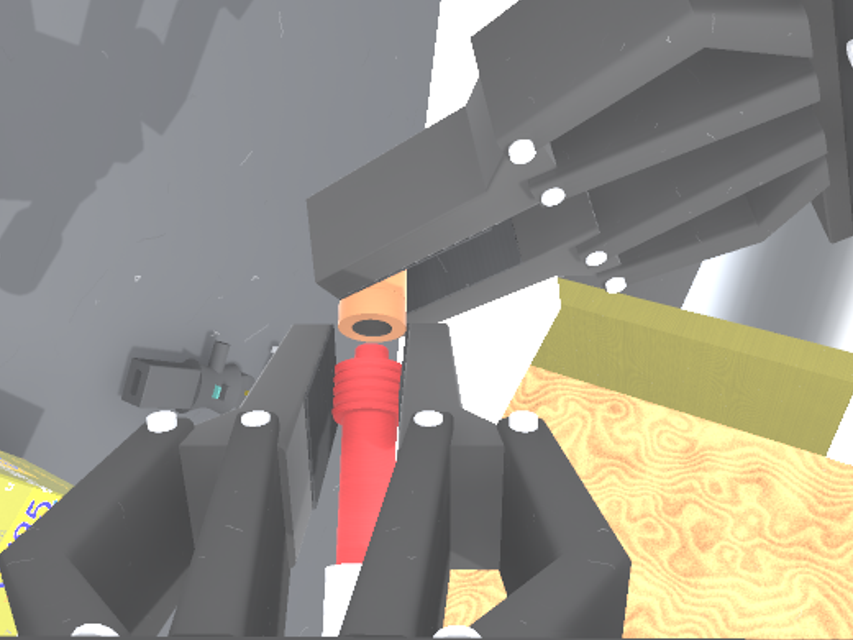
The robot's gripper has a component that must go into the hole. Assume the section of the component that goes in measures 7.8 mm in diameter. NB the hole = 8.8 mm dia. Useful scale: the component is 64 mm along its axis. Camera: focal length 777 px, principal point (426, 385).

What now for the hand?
It's lined up and straight, so guide it straight in.
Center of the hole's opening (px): (372, 328)
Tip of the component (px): (371, 350)
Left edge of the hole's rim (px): (353, 327)
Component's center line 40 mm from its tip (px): (366, 524)
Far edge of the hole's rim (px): (371, 336)
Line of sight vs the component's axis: 67°
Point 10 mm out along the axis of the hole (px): (370, 368)
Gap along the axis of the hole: 5 mm
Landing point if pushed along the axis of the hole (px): (372, 328)
